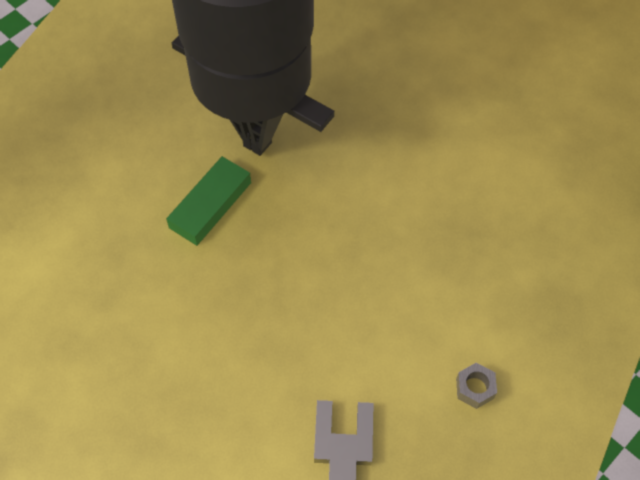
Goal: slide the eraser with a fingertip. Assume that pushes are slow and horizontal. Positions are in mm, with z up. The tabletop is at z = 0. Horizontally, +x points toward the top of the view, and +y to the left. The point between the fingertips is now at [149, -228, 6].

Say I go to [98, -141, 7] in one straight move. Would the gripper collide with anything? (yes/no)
yes
